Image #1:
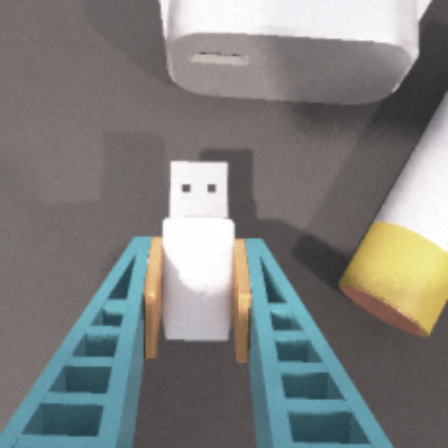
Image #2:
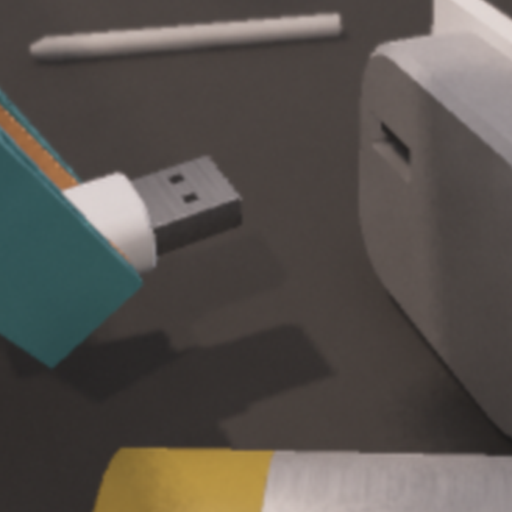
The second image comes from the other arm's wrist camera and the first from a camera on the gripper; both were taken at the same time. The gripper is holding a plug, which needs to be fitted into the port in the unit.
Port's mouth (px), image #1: (217, 58)
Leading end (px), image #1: (199, 163)
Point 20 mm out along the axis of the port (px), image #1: (211, 146)
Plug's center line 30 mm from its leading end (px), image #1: (196, 309)
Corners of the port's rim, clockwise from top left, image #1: (188, 51), (247, 55), (246, 65), (188, 61)
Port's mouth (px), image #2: (390, 146)
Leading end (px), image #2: (225, 189)
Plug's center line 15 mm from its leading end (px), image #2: (115, 227)
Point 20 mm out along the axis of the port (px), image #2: (254, 176)
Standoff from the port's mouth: 23.3 mm
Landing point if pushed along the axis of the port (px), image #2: (382, 154)
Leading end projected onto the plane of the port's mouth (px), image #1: (207, 62)
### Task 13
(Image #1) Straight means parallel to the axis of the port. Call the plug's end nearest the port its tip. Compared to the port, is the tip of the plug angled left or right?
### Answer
Left.
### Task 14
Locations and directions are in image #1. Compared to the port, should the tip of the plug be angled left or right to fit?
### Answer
Right.
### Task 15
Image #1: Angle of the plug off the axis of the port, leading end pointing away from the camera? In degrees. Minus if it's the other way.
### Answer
-5
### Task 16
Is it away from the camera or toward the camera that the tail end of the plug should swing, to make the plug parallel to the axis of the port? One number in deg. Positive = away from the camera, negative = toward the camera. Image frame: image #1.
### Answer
-5
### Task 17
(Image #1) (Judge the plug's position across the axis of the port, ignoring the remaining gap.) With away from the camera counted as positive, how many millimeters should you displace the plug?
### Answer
-2.3 mm
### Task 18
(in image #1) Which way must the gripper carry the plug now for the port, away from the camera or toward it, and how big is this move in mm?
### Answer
Toward the camera, 2.3 mm.
